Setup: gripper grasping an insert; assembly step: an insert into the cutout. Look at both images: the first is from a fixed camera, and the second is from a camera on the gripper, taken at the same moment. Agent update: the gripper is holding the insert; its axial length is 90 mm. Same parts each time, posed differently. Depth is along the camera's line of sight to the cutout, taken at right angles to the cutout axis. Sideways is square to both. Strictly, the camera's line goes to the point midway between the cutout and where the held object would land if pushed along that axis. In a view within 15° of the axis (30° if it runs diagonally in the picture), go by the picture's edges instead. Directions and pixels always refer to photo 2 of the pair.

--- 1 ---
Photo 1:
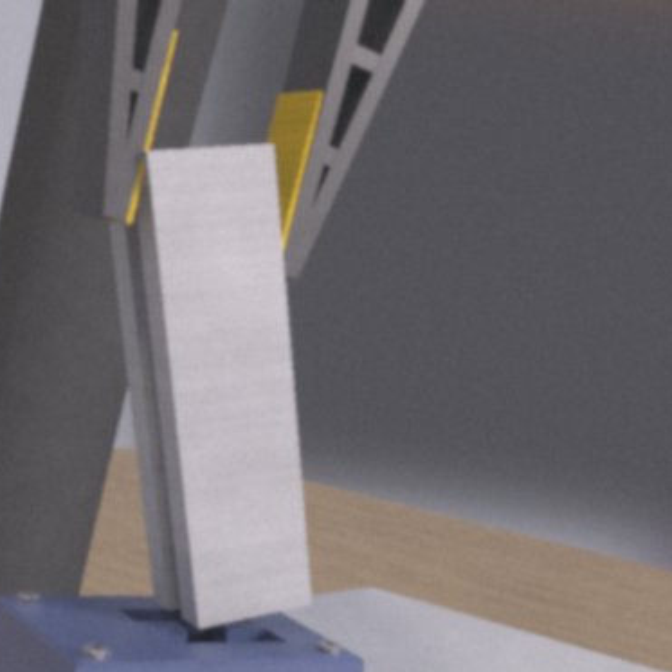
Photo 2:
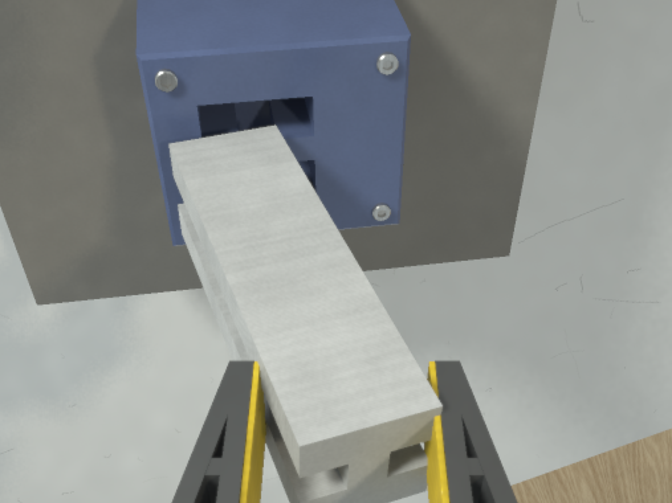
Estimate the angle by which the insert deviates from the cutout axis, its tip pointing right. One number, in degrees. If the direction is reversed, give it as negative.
-12

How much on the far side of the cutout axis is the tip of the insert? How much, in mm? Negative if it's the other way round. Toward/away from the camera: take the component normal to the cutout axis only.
4.3

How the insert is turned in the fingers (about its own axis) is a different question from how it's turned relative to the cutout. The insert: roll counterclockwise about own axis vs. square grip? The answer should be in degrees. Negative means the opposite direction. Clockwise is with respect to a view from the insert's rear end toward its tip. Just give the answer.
-2

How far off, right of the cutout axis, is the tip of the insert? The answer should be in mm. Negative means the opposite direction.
-8.7

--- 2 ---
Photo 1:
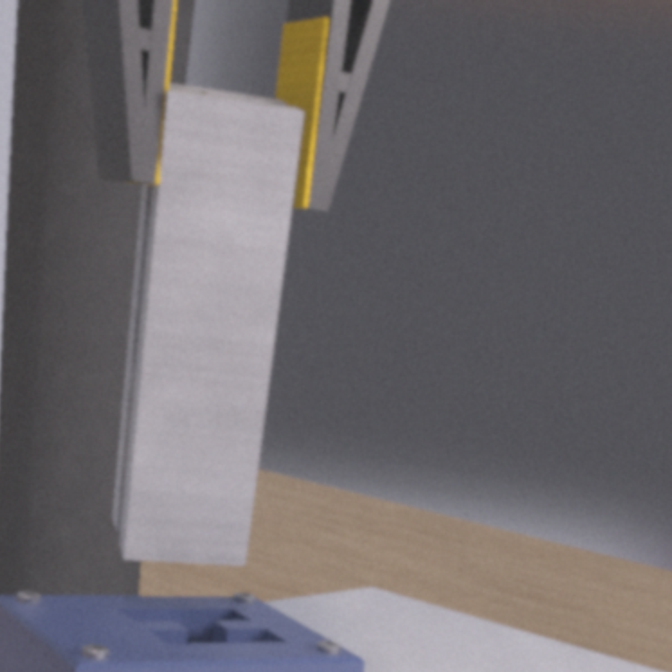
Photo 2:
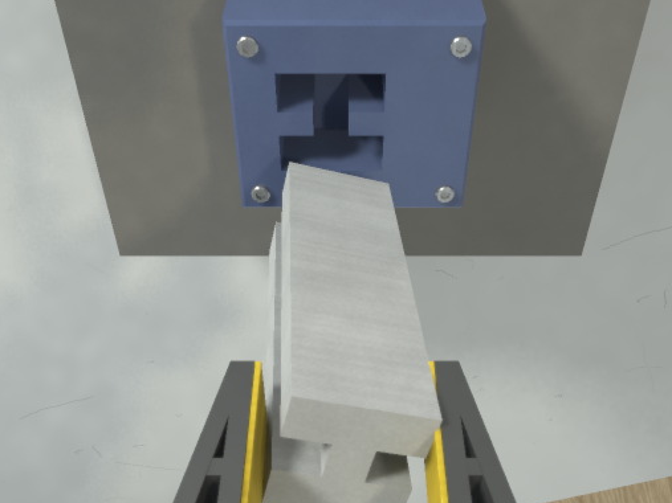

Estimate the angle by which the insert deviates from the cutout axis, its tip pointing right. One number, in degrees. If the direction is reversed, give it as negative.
-3

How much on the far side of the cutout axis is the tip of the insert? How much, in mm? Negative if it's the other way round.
18.5

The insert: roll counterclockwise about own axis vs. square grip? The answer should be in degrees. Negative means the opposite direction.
-14

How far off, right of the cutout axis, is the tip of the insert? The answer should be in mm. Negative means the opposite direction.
-0.3

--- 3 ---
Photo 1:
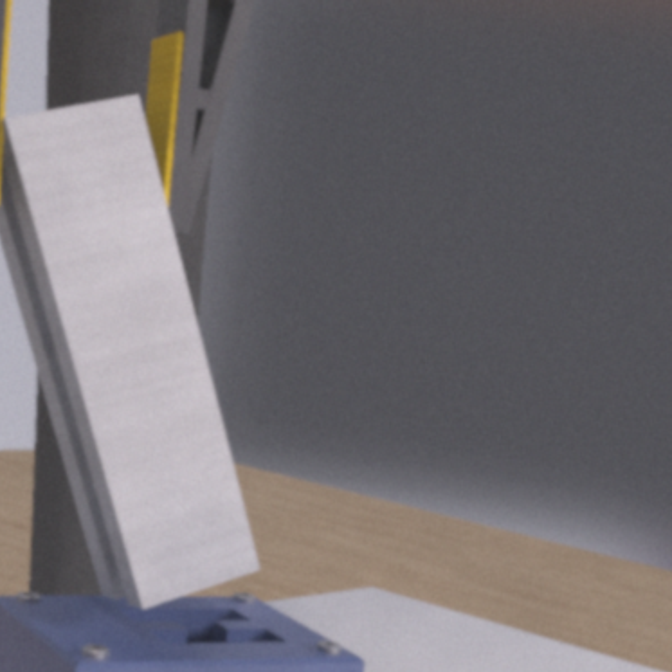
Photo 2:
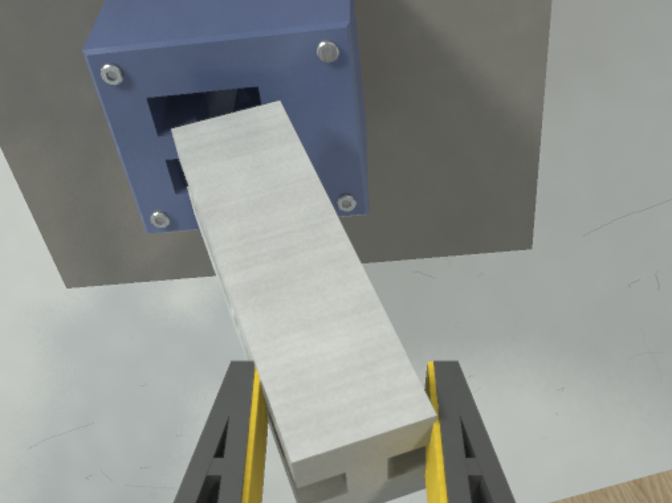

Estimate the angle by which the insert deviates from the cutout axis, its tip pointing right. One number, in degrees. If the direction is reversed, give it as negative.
-20

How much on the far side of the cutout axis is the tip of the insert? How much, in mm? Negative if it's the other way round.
-2.6

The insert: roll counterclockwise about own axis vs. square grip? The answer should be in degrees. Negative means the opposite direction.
3

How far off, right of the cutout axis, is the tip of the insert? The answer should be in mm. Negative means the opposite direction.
5.5

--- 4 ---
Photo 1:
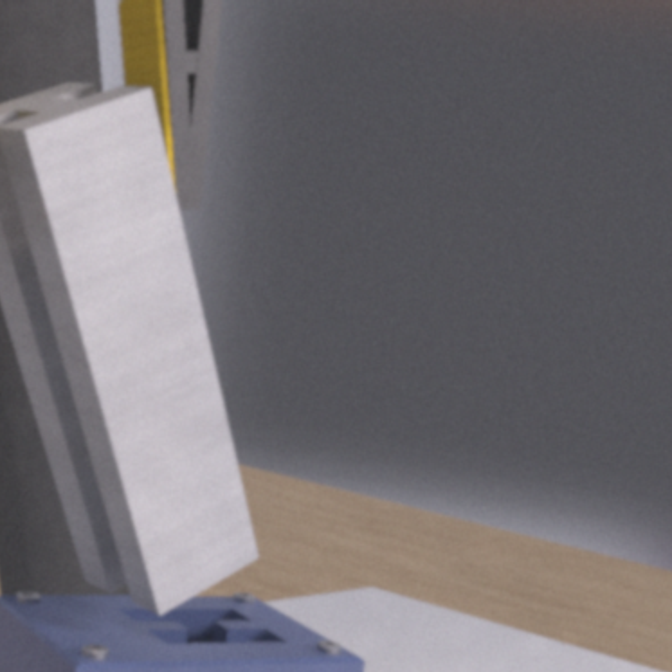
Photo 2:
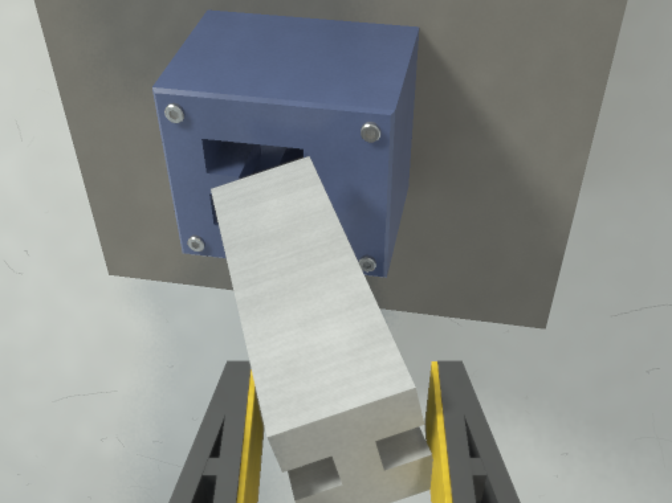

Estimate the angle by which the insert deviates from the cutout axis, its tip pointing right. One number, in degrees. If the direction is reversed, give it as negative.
-18

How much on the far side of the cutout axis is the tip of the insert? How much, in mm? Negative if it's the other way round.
-3.5

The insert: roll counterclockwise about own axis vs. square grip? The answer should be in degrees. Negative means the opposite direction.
14

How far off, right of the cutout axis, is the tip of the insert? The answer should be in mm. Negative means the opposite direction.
7.2

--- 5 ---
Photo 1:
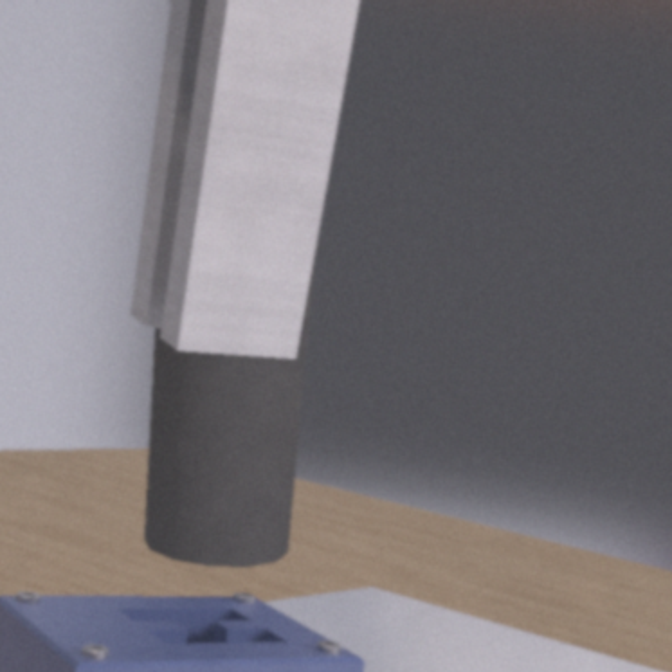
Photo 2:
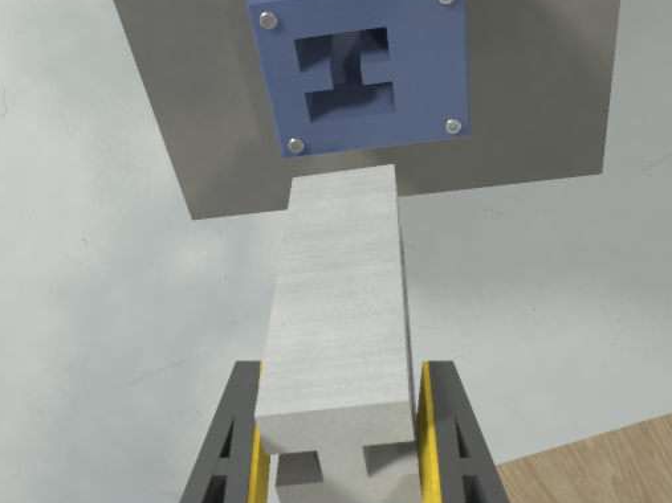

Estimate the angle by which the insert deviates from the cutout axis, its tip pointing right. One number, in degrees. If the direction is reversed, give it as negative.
0

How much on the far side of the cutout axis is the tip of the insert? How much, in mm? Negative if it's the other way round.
6.8

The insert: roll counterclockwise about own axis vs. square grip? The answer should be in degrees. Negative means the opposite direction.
9

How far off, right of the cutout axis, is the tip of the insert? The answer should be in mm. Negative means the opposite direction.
2.2
